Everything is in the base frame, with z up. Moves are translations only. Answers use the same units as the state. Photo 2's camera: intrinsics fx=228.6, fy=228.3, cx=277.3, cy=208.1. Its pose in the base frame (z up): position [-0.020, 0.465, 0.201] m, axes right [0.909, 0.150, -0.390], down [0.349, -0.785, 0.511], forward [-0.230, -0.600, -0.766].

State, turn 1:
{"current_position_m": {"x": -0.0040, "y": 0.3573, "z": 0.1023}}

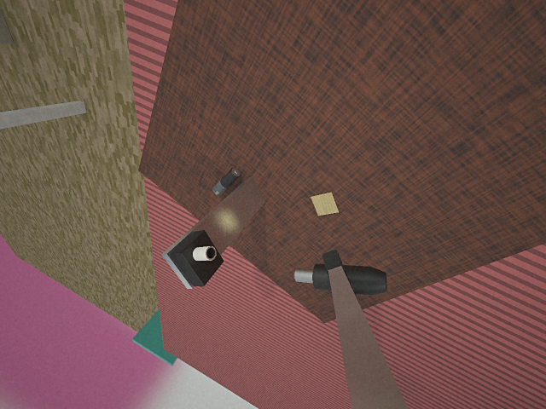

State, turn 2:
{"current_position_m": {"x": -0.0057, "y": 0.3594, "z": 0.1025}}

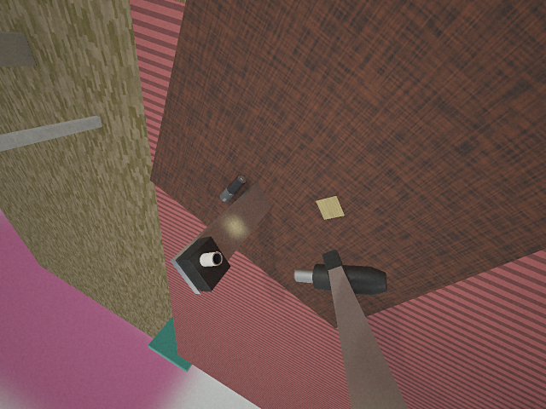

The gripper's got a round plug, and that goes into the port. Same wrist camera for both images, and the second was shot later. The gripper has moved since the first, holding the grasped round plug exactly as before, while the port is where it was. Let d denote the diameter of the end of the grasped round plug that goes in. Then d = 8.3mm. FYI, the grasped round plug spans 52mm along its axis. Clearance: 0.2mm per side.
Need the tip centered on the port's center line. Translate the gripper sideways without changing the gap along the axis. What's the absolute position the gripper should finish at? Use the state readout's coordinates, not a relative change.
{"x": -0.0120, "y": 0.3679, "z": 0.0924}
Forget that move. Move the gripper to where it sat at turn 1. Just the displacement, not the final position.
{"x": 0.0017, "y": -0.0021, "z": -0.0002}
